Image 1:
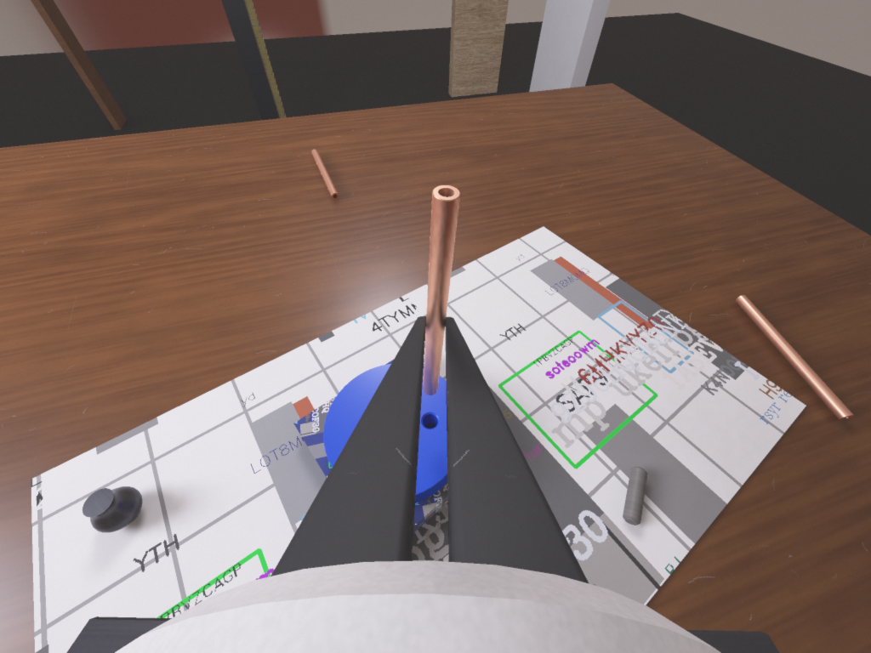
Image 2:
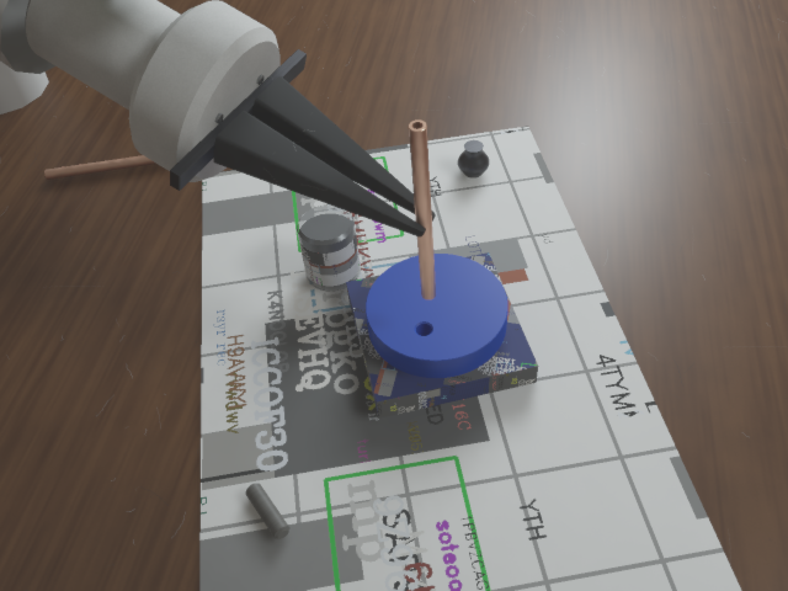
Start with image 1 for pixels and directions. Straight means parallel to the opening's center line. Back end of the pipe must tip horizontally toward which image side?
Left

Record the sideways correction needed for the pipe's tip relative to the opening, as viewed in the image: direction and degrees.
Right, 2°

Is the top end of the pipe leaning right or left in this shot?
Right.

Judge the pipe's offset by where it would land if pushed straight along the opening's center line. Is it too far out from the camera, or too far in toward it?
Too far out from the camera, 4.0 mm.

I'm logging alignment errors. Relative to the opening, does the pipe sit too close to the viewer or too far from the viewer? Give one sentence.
It sits too far from the viewer.
